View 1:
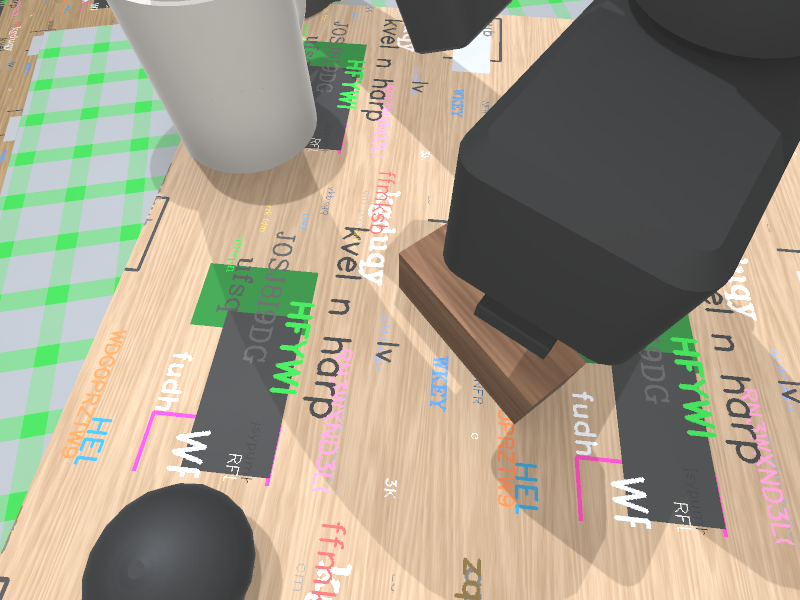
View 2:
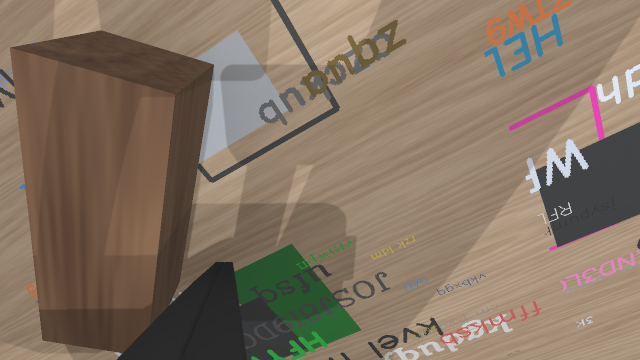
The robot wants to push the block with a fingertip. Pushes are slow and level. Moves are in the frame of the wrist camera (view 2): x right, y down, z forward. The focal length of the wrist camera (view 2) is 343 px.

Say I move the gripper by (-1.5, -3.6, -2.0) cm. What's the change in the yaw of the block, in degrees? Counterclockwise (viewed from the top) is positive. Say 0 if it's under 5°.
17
